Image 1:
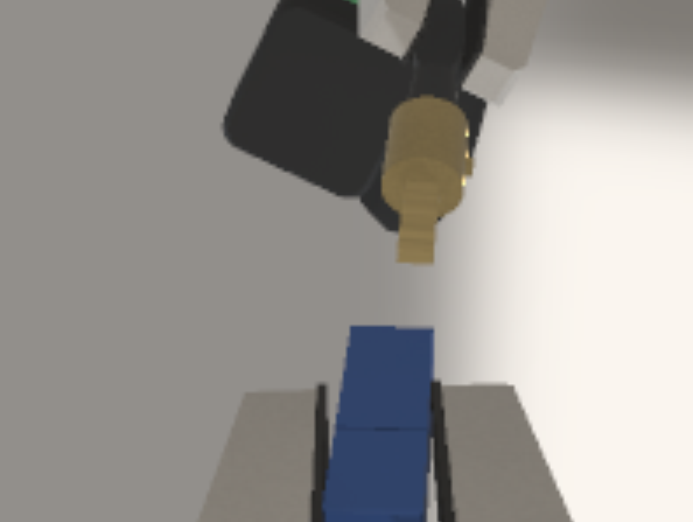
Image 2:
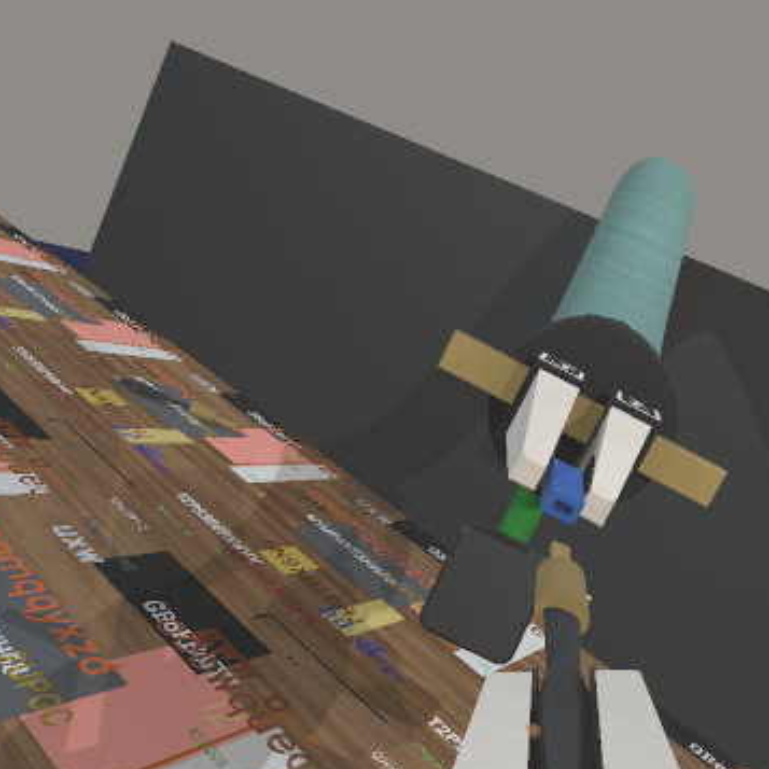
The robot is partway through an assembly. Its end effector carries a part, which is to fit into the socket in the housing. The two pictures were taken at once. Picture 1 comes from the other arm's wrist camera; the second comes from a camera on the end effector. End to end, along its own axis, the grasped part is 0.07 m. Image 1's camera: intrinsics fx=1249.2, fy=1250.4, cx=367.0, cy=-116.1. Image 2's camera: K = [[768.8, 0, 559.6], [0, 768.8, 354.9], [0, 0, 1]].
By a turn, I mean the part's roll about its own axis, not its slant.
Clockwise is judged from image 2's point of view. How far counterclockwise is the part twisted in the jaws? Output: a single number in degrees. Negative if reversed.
-24
